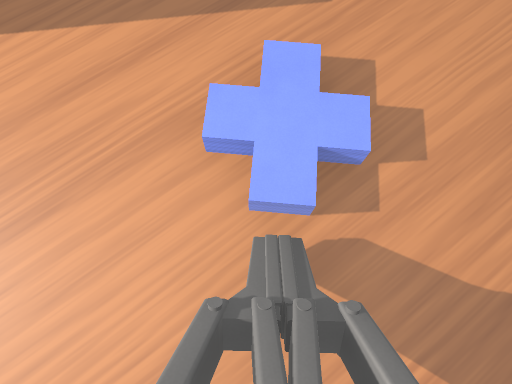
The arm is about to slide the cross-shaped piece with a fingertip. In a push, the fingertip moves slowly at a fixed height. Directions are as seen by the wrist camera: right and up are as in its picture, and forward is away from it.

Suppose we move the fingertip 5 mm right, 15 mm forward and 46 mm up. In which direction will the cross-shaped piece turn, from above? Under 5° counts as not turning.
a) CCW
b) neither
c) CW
b

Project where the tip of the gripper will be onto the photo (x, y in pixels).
[285, 146]

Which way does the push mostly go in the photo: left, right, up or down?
up

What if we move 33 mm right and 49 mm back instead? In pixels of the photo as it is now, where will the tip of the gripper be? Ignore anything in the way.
[406, 282]

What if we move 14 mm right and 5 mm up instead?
[310, 240]

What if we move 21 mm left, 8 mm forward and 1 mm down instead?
[228, 250]

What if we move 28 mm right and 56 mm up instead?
[343, 117]

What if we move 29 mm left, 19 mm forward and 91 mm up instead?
[213, 51]
